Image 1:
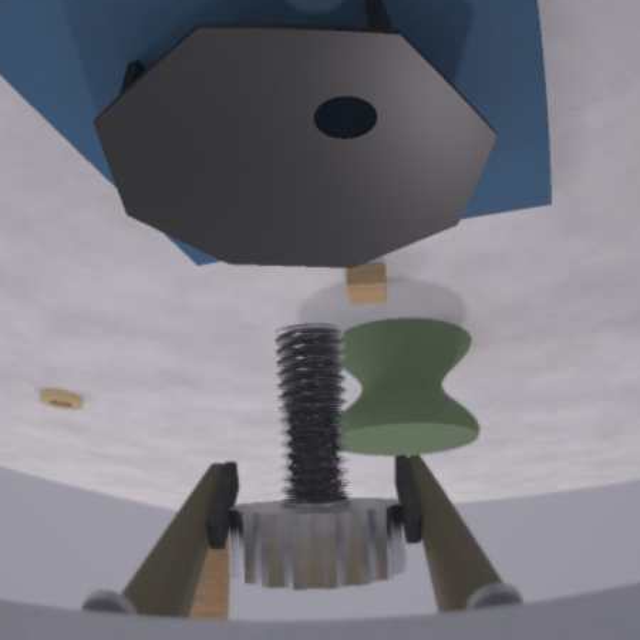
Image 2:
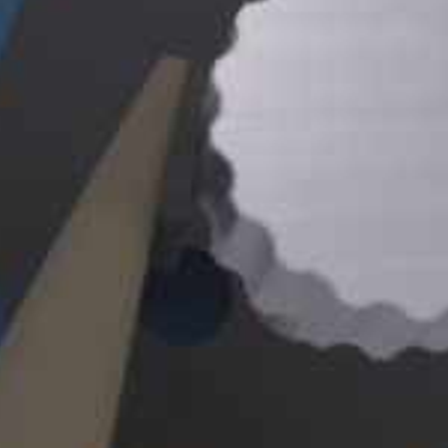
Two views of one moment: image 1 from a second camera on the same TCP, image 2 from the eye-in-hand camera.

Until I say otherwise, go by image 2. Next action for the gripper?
Tilt the gripped bolt's rear end 12° toward the bottom of the picture, pivoting on its leading end. Shift the gripped bolt 7 mm to the left and 2 mm toward the top of the picture. Then push it straight in.
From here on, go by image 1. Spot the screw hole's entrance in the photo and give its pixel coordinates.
x=345, y=118
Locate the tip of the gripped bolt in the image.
x=309, y=330
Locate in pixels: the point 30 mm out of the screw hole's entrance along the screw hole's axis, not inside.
x=349, y=239
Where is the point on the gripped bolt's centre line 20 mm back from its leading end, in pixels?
x=313, y=449
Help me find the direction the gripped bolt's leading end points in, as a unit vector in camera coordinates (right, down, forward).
[-0.03, -0.96, 0.27]
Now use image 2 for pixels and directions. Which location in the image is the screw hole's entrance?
x=182, y=295
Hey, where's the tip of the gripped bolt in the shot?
x=303, y=284
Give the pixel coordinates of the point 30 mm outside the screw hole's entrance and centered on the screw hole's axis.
x=210, y=277
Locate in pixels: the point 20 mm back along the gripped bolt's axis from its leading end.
x=349, y=217
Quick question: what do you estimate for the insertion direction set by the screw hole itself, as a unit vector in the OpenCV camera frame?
[-0.24, 0.18, 0.95]
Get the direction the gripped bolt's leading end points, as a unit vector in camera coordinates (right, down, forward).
[-0.23, 0.38, 0.90]
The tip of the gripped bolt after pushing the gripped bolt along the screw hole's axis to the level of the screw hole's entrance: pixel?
x=233, y=312
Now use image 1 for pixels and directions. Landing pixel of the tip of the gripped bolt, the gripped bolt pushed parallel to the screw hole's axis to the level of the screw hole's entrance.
x=311, y=117
